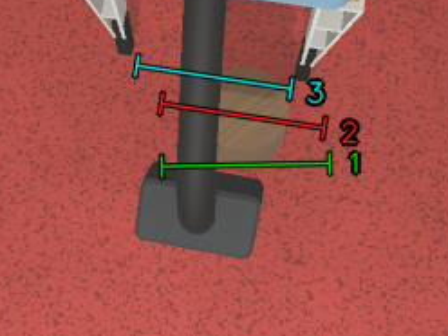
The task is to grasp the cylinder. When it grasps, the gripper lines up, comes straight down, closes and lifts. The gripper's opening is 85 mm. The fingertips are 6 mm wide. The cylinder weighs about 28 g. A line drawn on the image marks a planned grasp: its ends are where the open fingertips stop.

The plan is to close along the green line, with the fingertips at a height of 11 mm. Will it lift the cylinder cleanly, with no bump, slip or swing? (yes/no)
no
